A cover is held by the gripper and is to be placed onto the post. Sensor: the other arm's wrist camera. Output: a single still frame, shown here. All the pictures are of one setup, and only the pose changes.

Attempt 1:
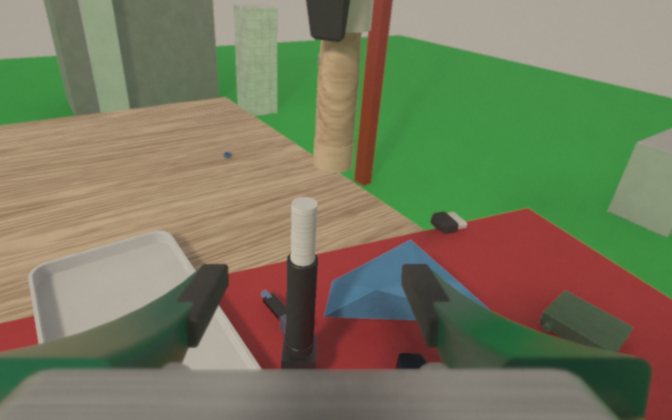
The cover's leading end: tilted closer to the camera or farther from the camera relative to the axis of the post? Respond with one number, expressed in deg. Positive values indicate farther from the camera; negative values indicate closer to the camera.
0
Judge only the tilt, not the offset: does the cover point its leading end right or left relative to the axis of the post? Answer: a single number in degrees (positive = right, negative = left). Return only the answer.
0
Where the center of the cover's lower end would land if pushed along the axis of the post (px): (329, 205)

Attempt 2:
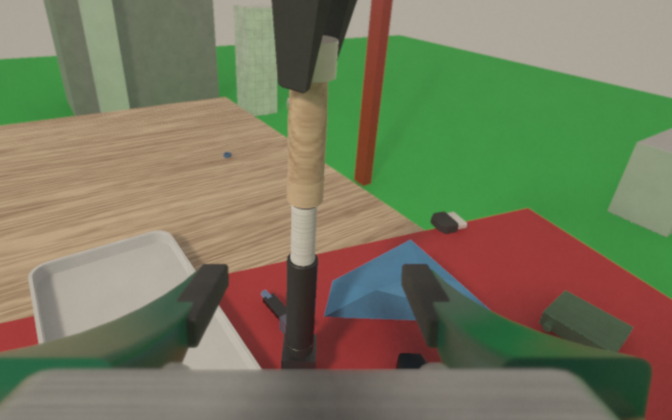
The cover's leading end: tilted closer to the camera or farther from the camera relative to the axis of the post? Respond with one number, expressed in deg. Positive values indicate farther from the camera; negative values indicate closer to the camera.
0
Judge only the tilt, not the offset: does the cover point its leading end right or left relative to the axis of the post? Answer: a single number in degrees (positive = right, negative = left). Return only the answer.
0
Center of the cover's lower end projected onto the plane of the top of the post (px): (304, 203)
